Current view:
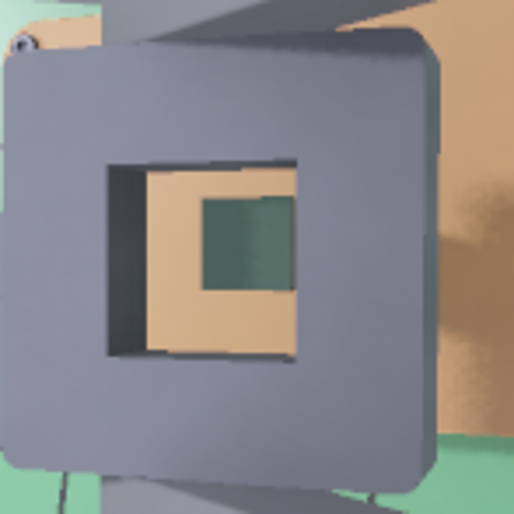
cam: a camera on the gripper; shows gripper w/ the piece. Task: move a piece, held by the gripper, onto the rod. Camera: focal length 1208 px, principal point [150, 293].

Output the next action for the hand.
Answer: It's lined up and straight, so push it straight on.
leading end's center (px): [231, 261]
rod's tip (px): [245, 243]
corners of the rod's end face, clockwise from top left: [200, 197], [291, 196], [291, 291], [200, 290]
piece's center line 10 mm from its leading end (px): [209, 261]
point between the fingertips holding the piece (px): [153, 261]
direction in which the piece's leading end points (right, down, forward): [0.35, -0.02, 0.94]
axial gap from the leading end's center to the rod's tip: 1 mm
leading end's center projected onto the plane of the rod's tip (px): [234, 261]
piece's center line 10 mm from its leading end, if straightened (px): [209, 261]
